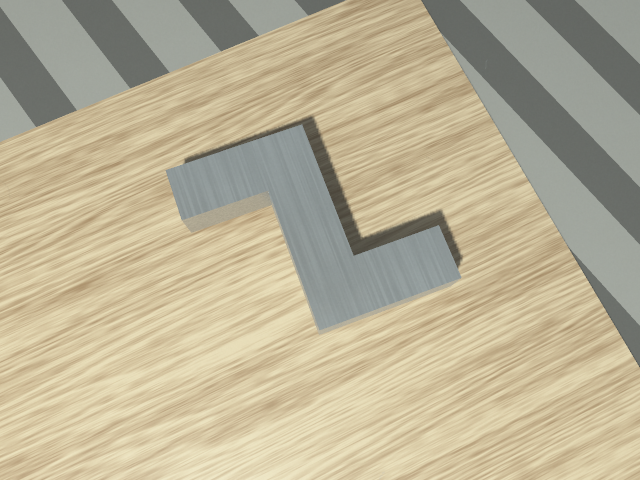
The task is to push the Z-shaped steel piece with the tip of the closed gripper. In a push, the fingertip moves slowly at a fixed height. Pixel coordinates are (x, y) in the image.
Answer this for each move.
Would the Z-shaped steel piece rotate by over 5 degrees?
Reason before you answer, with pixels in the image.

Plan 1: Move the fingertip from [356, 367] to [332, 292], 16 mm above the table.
Center of mass: [310, 229]
The line of the push goes through the center of mass.
That leaves almost no lever to turn it.
Answer: No.
